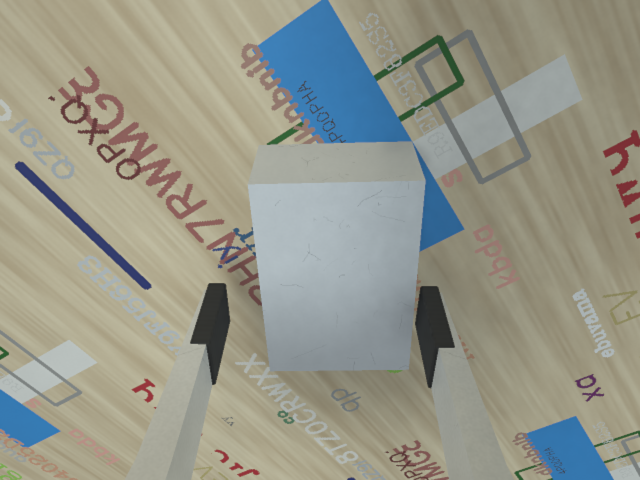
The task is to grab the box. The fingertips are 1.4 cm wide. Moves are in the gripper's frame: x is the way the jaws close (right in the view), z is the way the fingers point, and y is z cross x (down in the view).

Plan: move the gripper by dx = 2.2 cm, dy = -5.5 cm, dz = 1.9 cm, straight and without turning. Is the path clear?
No.

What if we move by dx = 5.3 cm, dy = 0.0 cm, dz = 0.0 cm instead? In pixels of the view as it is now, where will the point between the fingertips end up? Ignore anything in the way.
(486, 306)

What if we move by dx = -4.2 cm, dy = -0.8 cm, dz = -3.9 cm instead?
(153, 377)
